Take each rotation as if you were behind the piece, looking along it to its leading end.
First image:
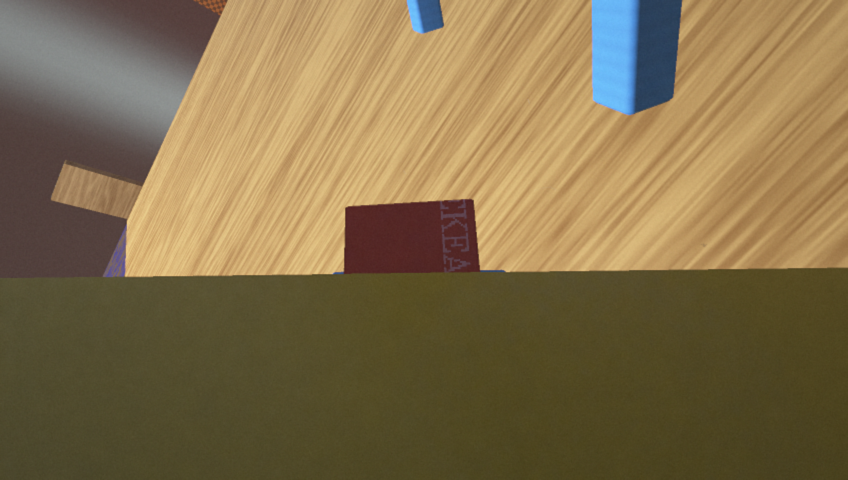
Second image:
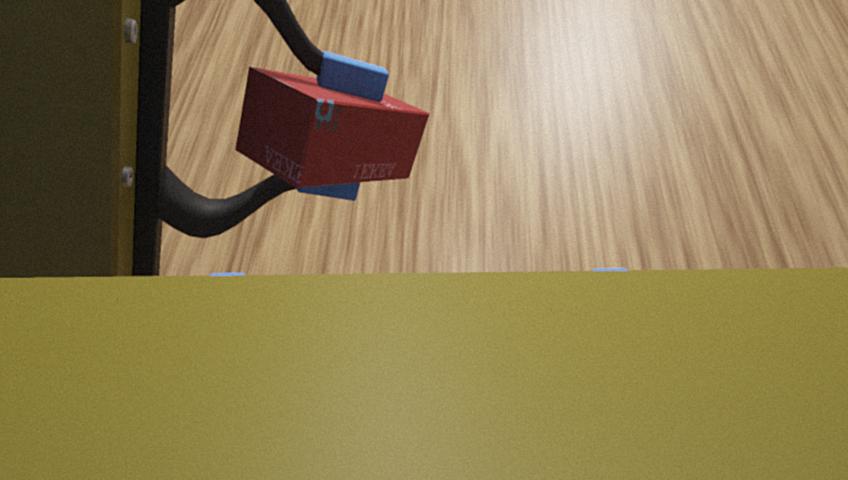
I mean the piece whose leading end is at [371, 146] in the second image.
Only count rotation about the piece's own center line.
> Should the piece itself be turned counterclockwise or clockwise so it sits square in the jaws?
Clockwise
